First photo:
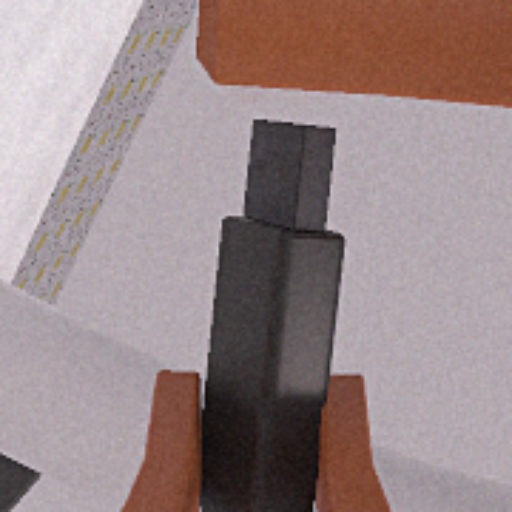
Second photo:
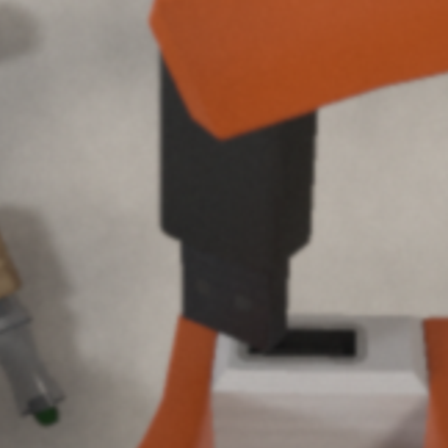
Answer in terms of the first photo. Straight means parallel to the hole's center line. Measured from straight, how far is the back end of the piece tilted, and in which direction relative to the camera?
2°, toward the camera
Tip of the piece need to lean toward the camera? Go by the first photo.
Yes
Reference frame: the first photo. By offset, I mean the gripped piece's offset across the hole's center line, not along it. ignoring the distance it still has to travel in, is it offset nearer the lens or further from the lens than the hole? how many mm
further from the lens, 7.9 mm
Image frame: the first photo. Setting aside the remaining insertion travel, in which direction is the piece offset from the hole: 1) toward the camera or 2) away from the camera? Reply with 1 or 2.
2
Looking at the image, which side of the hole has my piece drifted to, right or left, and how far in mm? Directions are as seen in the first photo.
Right, 0.8 mm
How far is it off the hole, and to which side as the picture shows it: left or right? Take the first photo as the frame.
0.8 mm to the right
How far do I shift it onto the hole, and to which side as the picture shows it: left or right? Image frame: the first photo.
0.8 mm to the left
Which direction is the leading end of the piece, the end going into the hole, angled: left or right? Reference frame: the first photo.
right
